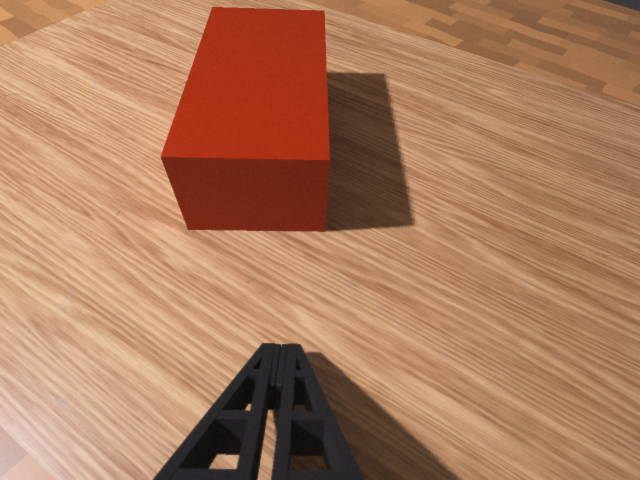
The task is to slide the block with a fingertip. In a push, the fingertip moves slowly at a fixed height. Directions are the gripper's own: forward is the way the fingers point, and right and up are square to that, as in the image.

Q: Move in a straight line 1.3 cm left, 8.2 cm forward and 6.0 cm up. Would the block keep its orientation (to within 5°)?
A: Yes

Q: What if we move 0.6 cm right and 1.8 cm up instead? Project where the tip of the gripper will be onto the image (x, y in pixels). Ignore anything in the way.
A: (298, 313)
